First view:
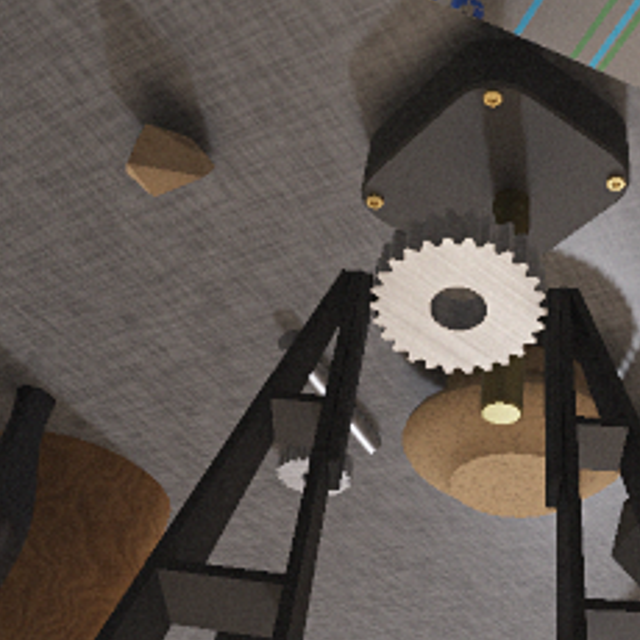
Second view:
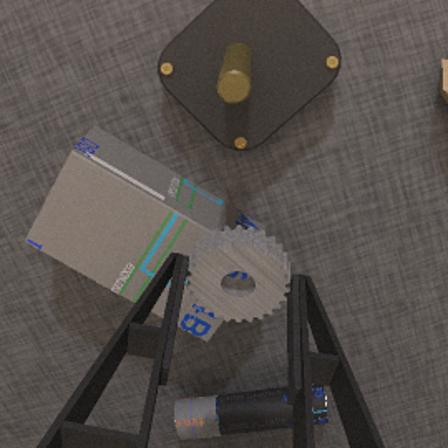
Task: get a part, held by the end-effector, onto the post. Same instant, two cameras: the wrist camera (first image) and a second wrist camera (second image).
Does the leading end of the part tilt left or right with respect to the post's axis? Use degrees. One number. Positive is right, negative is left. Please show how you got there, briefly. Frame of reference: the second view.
Leading end at (239, 266)
10 mm back along its center line: (237, 292)
If it were straight, that would be at (239, 285)
The difference has a component of 1.2 px left
At about 4.17 px/mm, that's 1.2 / 4.17 = 0.3 mm
Its tail end leans asin(0.3 / 10) = 2° that way, so its leading end points right
So: 2
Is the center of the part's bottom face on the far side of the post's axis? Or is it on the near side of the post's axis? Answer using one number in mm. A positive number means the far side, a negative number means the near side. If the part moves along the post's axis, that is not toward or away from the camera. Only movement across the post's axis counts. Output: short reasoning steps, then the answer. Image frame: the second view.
The second view: leading end at (239, 266), post at (234, 87)
The first view: leading end at (460, 278), post at (501, 413)
Let g be the gap along the axis, d the offset away from the second view's camera, and s the offset to the right in the second view
s ≈ 3.6 mm
In the second view it looks 44.4 mm out along the axis: 0.19 g + 0.98 d - 0.06 s = 44.4
In the first view it looks -20.0 mm out along the axis: 0.84 g - 0.55 d + 0.04 s = -20.0
Solving: g = 5.2 mm, d = 44.5 mm
So: 44.5
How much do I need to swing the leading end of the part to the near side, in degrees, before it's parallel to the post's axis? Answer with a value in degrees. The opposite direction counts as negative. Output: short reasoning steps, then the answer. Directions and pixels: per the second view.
Leading end at (239, 266)
10 mm back along its center line: (237, 292)
If it were straight, that would be at (239, 285)
The difference has a component of 7.0 px to the far side
At about 3.61 px/mm, that's 7.0 / 3.61 = 1.9 mm
Its tail end leans asin(1.9 / 10) = 11° that way, so its leading end points to the near side
So: -11
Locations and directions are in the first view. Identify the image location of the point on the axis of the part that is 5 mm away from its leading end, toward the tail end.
(459, 299)
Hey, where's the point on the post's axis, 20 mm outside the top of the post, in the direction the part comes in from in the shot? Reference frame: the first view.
(496, 507)
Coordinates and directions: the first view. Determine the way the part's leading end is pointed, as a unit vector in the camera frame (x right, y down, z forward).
[0.04, -0.58, 0.81]
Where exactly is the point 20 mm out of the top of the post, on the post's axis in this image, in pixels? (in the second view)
(231, 106)
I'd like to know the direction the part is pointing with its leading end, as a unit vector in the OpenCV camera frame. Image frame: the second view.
[0.04, -0.58, 0.81]
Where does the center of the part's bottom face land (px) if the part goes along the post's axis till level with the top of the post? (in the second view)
(239, 257)
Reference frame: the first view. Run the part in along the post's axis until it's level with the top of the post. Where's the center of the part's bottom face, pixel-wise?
(463, 254)
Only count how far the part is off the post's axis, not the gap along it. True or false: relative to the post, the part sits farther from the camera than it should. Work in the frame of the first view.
False
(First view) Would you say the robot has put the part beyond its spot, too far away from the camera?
No
